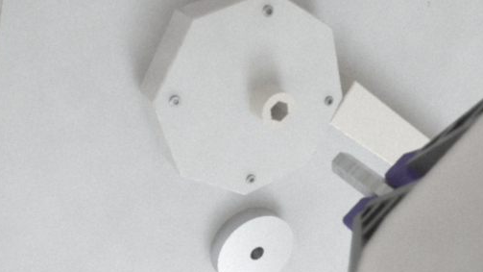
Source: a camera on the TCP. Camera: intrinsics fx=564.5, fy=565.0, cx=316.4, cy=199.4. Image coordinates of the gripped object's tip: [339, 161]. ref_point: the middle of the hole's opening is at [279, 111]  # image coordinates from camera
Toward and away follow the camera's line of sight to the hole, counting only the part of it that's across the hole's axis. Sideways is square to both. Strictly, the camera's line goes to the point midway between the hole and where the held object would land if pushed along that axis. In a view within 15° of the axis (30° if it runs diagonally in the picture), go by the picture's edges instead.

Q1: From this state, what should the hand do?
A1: Swing the gripped object's back end 2.7° nearer to the camera, pivoting on its tip. Shift the gripped object 2.3 mm toward the top of the picture and 1.4 mm further from the camera. Then push it straight in.
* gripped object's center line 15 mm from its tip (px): [368, 183]
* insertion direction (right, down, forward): [-0.55, -0.46, 0.70]
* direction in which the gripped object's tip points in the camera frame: [-0.57, -0.48, 0.67]
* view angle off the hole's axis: 37.2°
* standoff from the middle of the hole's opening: 43.2 mm
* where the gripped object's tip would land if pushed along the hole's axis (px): [273, 114]
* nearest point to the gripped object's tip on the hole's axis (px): [346, 157]
